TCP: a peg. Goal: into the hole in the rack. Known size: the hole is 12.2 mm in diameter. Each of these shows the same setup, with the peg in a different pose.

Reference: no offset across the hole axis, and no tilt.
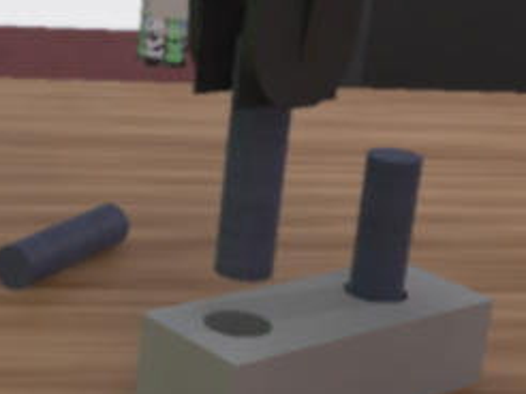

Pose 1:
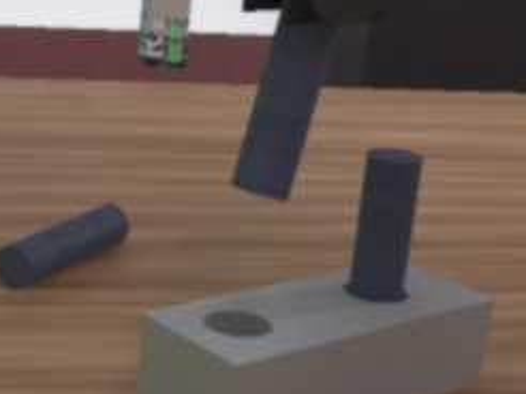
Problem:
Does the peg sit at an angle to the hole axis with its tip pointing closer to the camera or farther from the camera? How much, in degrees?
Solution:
11° closer

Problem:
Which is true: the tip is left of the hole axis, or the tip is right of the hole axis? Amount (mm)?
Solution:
1.2 mm right

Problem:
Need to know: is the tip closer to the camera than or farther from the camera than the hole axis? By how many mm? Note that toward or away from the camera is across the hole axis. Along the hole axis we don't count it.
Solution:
1.1 mm farther

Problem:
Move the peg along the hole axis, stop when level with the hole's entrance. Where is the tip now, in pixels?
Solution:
(244,322)

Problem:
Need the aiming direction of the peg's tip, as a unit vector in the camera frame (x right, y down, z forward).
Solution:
[-0.26, 0.95, 0.15]

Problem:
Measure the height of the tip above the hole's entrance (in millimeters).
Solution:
23.8

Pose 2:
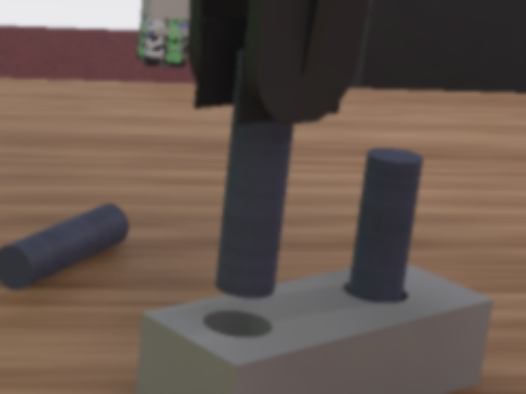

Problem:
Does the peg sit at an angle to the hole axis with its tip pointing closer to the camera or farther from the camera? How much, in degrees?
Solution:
0°

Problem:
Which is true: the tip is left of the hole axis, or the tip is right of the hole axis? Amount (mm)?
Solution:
0.5 mm right

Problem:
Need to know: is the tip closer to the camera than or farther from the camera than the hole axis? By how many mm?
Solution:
3.9 mm closer

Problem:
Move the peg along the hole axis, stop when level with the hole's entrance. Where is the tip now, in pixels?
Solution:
(239,332)

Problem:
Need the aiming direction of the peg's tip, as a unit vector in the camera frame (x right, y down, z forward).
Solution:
[-0.06, 0.94, 0.33]

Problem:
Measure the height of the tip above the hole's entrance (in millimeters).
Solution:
8.3

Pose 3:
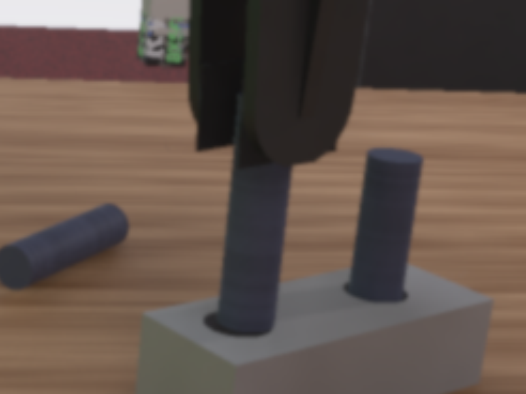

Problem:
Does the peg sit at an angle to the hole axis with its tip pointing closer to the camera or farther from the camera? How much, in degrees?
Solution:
0°

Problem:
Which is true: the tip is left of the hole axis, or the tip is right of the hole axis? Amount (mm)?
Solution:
1.4 mm right

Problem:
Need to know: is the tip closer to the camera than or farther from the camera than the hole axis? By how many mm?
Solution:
1.3 mm farther

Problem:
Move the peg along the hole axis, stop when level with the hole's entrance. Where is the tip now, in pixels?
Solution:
(245,321)

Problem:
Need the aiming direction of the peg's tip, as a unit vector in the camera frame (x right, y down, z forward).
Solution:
[-0.06, 0.94, 0.33]

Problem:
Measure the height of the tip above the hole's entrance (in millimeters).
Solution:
0.2

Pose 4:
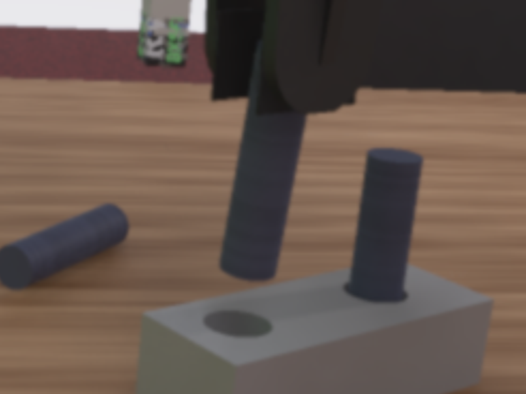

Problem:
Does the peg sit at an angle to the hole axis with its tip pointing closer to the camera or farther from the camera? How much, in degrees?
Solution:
5° farther

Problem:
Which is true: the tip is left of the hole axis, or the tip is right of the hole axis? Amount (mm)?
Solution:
0.6 mm right

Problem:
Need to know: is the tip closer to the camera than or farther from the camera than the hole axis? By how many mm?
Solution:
4.1 mm farther

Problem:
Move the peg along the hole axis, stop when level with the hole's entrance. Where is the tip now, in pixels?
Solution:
(242,315)

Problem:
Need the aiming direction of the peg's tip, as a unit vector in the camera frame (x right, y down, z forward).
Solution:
[-0.11, 0.91, 0.40]

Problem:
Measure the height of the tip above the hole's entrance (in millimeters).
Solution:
8.9

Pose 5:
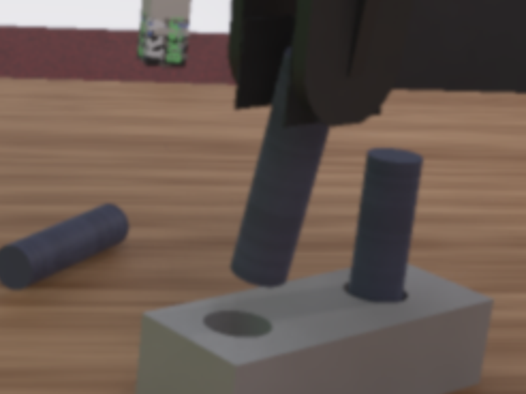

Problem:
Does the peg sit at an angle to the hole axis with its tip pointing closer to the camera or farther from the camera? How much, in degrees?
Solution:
8° farther

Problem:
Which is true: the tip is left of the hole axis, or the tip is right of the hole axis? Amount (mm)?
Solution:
2.6 mm right

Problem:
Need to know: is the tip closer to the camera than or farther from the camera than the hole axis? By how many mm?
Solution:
2.9 mm farther

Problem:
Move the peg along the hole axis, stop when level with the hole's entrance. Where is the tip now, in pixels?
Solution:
(253,319)

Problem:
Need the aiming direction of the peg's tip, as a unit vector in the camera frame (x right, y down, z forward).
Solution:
[-0.17, 0.87, 0.47]

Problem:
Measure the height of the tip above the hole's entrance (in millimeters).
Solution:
8.9

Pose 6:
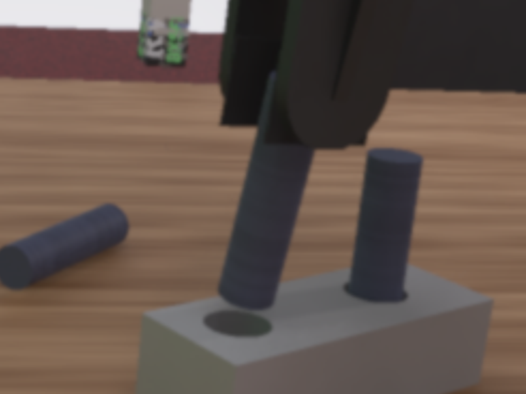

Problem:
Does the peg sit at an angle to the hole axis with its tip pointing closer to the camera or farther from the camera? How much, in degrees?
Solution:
7° farther

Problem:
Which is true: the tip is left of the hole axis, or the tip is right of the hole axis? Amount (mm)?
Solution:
0.9 mm right

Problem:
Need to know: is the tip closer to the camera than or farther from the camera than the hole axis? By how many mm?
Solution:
2.1 mm farther

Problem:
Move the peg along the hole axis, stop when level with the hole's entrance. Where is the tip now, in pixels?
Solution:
(243,319)

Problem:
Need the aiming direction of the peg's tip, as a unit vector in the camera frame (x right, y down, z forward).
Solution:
[-0.16, 0.88, 0.45]

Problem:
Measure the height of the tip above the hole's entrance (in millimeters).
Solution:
4.6

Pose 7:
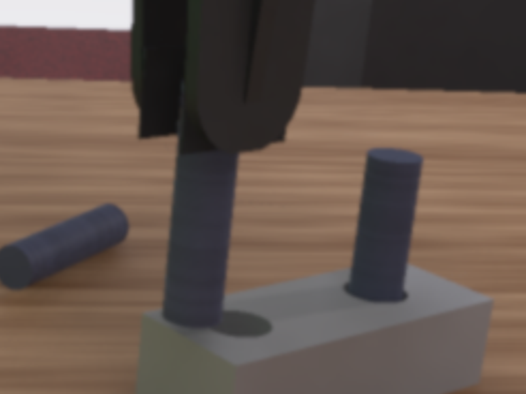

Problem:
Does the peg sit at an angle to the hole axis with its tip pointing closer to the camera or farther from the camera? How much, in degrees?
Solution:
0°

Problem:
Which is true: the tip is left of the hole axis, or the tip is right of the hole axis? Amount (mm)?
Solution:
7.9 mm left

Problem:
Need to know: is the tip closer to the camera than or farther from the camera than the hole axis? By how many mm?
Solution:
8.2 mm closer

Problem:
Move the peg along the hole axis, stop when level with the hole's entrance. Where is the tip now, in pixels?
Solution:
(189,336)

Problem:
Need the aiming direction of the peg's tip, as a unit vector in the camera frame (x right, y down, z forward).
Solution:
[-0.06, 0.94, 0.32]

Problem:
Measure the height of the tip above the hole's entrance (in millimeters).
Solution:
3.6
